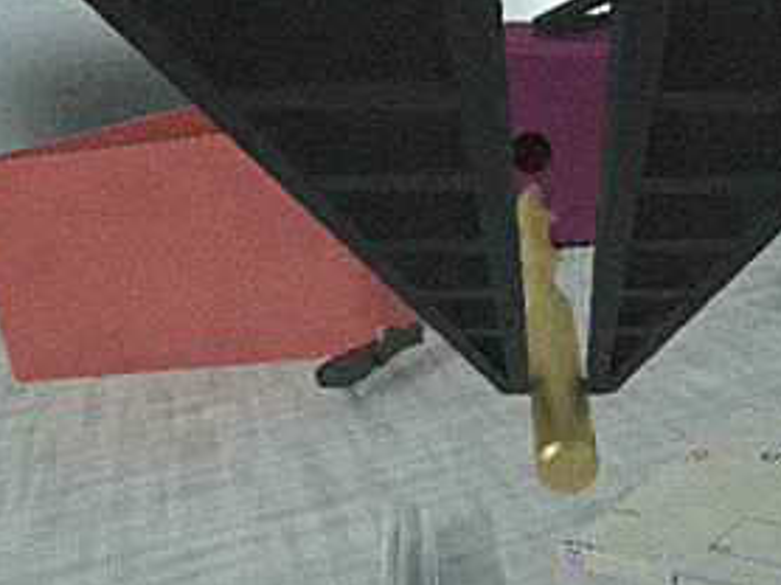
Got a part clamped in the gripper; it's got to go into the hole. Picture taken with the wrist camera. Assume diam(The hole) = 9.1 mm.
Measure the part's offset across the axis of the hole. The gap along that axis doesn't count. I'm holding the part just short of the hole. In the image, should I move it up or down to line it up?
up
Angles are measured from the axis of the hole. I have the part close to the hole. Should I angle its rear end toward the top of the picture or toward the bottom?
Top
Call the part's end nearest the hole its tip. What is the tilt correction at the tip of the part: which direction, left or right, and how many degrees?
Right, 3°
